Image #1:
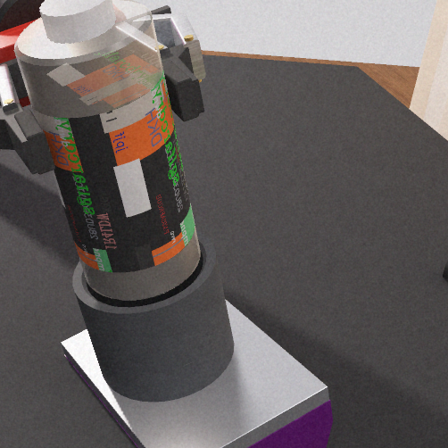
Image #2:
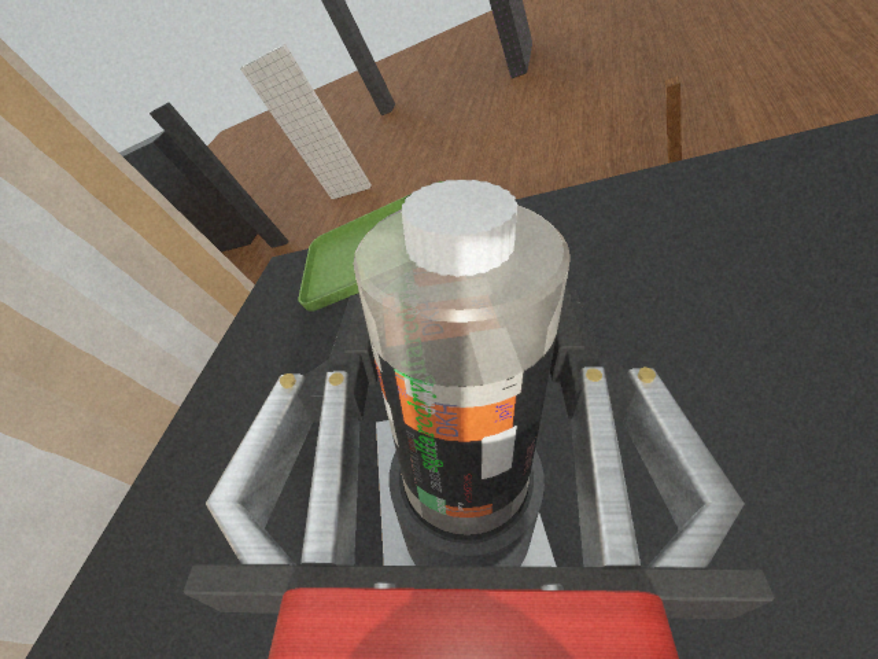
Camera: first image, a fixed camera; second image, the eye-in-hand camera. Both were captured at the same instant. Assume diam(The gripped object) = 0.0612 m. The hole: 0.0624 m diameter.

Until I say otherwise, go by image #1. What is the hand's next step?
It's lined up and straight, so push it straight in.
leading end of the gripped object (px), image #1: (142, 264)
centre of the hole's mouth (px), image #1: (143, 266)
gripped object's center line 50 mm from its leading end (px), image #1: (122, 183)
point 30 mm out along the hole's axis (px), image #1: (130, 218)
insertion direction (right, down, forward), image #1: [0.23, 0.76, 0.61]
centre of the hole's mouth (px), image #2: (465, 472)
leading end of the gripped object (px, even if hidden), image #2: (465, 472)
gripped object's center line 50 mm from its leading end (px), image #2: (464, 411)
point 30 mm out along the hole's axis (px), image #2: (464, 441)
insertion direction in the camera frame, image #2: [0.05, 0.70, 0.71]
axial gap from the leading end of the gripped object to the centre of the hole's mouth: 1 mm
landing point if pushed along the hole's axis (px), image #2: (465, 472)
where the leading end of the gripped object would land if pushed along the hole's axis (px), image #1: (143, 265)

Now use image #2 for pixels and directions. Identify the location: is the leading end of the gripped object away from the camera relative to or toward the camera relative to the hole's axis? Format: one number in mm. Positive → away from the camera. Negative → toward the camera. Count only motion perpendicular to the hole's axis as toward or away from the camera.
0

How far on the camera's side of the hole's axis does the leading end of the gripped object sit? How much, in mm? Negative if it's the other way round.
0

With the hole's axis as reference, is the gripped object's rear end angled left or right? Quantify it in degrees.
left, 0.1°
